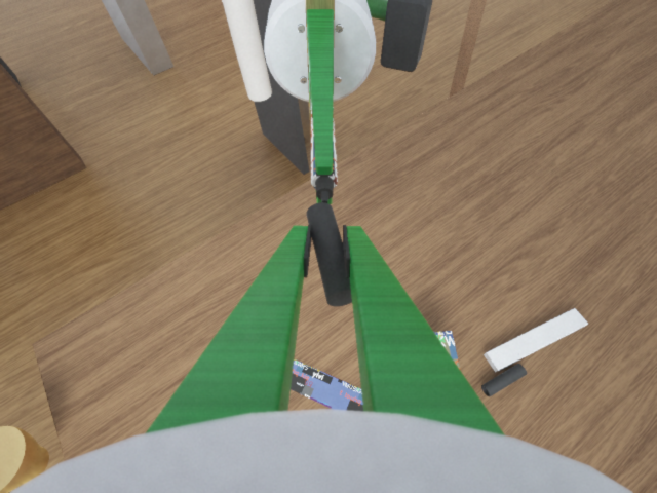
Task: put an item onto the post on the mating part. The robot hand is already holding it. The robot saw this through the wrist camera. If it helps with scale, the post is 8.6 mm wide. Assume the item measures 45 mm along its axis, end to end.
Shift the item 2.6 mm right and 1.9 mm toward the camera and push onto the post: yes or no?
No. Tilt the item's back end 10.4° left, pivoting on its leading end. Then make that move, and slide it straight on.
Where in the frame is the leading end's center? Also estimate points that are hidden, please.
[319, 211]
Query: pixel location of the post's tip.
[324, 202]
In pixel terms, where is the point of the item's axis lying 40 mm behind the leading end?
[339, 287]
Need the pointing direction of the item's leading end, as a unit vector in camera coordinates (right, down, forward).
[-0.21, -0.79, 0.58]
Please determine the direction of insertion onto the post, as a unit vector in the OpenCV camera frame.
[-0.03, -0.80, 0.60]
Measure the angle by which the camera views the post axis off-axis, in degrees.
46.3°
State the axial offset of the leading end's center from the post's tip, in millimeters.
3.7 mm
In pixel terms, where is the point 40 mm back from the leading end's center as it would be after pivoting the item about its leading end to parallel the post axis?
[320, 289]
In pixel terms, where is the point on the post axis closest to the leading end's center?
[325, 208]
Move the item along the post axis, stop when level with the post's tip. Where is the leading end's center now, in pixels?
[319, 205]
